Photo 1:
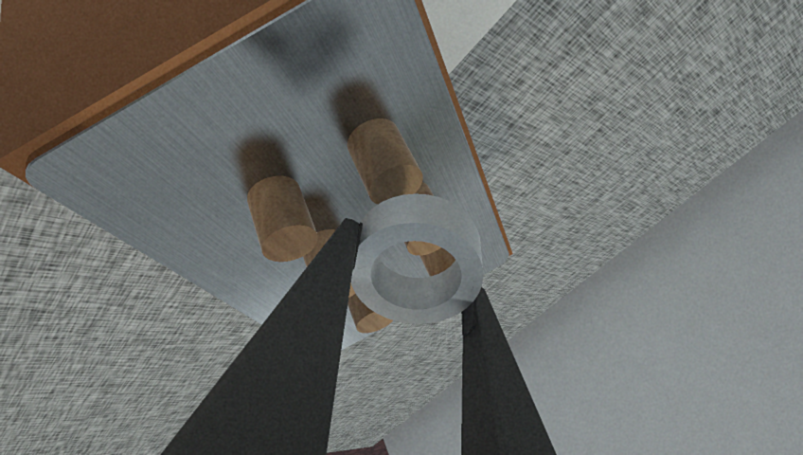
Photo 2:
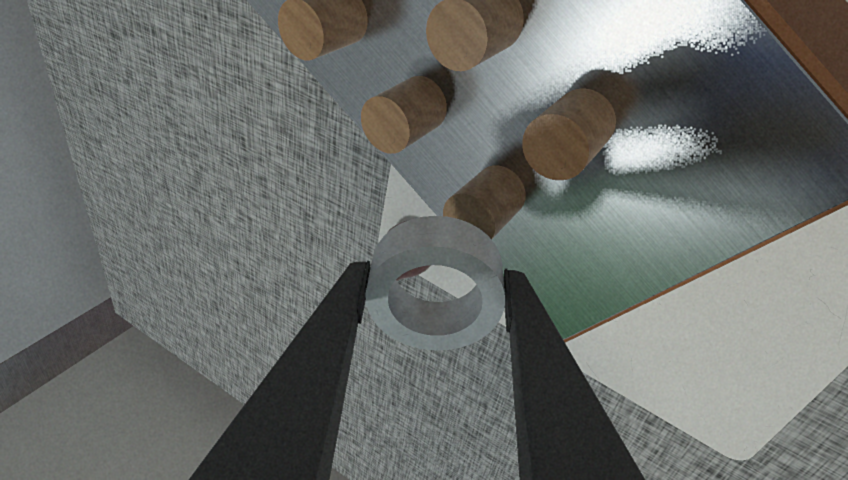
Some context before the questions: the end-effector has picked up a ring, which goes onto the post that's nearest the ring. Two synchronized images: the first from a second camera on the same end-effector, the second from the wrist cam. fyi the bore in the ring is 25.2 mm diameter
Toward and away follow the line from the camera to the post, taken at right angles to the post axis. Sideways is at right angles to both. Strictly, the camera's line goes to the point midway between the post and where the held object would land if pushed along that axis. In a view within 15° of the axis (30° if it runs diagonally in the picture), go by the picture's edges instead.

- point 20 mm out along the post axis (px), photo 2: (435, 251)
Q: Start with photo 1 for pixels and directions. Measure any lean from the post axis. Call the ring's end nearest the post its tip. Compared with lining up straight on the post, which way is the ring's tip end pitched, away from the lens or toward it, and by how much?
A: Away from the lens, 24°
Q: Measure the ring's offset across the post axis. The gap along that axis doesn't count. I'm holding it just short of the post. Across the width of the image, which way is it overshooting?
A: To the left.
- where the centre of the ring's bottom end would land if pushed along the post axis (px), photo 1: (386, 182)
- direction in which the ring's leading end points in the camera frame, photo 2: [0.05, -0.60, 0.80]
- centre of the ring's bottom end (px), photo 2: (436, 269)
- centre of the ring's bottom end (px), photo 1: (417, 245)
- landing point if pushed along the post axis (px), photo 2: (480, 226)
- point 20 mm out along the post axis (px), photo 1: (419, 232)
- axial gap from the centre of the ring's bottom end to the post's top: 26.4 mm
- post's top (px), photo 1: (396, 185)
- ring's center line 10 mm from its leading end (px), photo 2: (435, 292)
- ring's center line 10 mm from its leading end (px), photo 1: (416, 267)
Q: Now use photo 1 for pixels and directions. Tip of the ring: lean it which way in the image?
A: Left
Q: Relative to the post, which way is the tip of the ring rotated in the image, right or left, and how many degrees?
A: Right, 17 degrees
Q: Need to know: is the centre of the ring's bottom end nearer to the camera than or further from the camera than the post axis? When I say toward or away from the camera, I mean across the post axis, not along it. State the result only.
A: nearer
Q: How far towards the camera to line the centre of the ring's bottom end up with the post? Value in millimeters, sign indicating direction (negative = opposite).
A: -3.7
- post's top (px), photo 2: (468, 220)
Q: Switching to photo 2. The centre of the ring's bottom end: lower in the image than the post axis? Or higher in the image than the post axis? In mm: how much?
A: lower, 4.0 mm
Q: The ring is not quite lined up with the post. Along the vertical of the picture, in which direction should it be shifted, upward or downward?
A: Upward
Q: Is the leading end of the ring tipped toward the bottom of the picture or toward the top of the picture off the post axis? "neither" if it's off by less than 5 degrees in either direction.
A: up
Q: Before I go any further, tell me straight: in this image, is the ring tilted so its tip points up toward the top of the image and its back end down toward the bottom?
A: Yes
